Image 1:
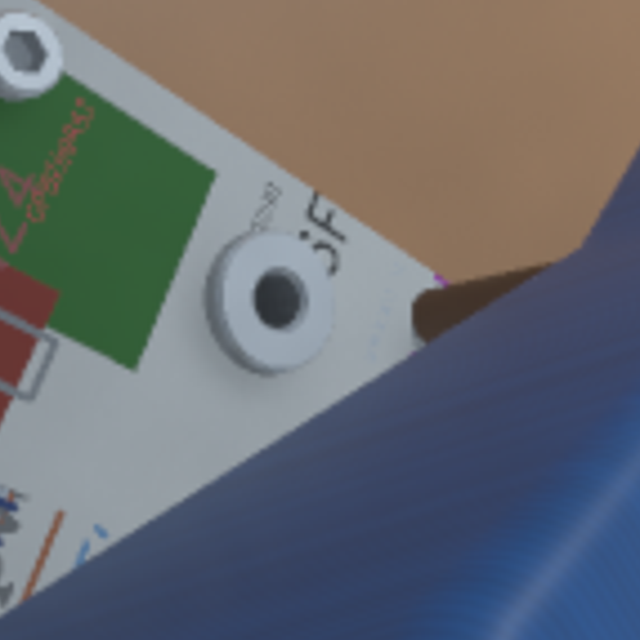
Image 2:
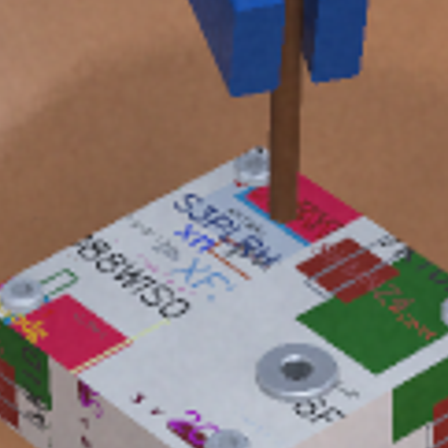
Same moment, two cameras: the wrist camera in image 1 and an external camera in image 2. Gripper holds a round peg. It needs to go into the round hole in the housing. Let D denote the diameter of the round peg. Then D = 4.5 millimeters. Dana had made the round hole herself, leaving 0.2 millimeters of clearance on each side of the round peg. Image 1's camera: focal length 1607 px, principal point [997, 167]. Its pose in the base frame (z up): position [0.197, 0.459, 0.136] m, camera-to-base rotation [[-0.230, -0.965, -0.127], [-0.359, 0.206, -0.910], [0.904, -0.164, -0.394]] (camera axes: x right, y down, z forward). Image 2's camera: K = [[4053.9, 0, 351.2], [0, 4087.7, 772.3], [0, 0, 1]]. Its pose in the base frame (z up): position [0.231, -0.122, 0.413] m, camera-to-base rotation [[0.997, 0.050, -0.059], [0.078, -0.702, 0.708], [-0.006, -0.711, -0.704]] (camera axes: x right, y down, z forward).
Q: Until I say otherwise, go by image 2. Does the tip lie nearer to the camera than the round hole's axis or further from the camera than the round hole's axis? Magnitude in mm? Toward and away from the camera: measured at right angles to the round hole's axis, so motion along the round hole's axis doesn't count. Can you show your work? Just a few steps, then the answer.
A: Image 2: tip at [282, 215], round hole at [296, 367]
Image 1: tip at [431, 318], round hole at [281, 300]
Let g be the gap along the axis, d the offset away from image 2's camera, and s the offset to the right in image 2
s ≈ -1.6 mm
In image 2 it looks 22.5 mm out along the axis: 0.78 g + 0.63 d = 22.5
In image 1 it looks 10.1 mm out along the axis: 0.67 g - 0.72 d - 0.18 s = 10.1
Solving: g = 22.8 mm, d = 7.5 mm
Final answer: 7.5 mm further
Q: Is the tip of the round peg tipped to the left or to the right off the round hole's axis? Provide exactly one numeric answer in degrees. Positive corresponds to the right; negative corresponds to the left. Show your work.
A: Tip at [282, 215]
30 mm back along its center line: [286, 45]
If it were straight, that would be at [278, 46]
The difference has a component of 8.1 px to the right
At about 6.93 px/mm, that's 8.1 / 6.93 = 1.2 mm
Its rear end leans asin(1.2 / 30) = 2° that way, so its tip points to the left
Final answer: -2
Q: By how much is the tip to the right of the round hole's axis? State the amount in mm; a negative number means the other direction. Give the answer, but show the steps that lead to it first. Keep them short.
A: Tip at [282, 215], round hole at [296, 367]
Gap along the axis ≈ 22.8 mm
Pushed straight in, it lands at [285, 335]
Its miss has a component of 10.7 px to the left
Scale that way ≈ 6.55 px/mm
Offset = 10.7 / 6.55 = 1.6 mm
Final answer: -1.6
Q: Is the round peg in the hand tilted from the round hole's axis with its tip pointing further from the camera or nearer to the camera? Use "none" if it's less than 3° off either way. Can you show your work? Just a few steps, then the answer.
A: If it were straight, the round peg would be seen about 53° from end-on
It's seen about 54° from end-on
Its rear end leans 54 - 53 = 1° further from the camera, so its tip points nearer to the camera
Final answer: none
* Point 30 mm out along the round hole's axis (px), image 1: [556, 250]
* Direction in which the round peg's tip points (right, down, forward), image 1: [-0.89, 0.20, 0.41]
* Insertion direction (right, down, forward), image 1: [-0.90, 0.16, 0.39]
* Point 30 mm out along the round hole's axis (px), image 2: [293, 206]
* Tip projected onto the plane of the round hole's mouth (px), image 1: [220, 352]
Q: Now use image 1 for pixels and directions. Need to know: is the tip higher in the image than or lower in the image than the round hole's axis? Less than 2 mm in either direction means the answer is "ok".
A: Lower
